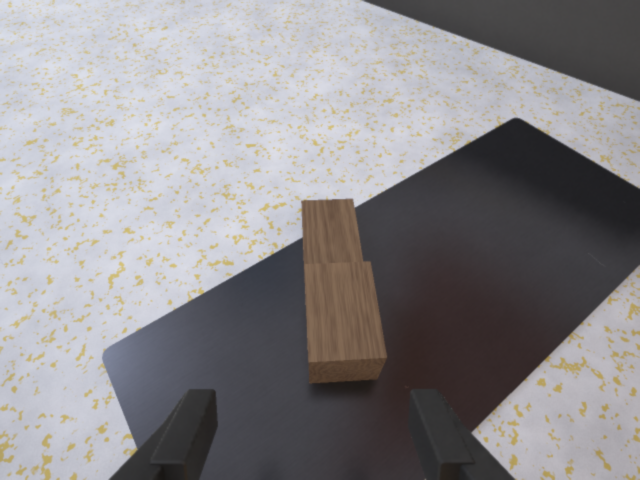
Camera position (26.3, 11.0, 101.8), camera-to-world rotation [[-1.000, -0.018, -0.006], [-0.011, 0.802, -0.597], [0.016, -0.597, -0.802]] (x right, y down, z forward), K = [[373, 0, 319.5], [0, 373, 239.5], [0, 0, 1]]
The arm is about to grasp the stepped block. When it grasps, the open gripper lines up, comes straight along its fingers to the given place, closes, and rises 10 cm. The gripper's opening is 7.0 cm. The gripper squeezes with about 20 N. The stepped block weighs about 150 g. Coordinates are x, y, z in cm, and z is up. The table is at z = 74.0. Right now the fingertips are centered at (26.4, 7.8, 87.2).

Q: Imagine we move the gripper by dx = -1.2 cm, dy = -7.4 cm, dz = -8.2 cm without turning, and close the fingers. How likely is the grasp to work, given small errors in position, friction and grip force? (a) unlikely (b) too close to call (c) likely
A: b
